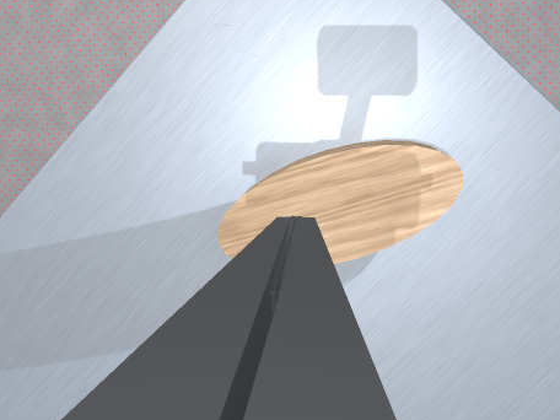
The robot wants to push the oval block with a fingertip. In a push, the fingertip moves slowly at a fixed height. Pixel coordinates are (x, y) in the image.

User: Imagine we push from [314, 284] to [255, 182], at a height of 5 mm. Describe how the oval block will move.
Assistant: It slides, and turns clockwise by about 35° (seen from above).
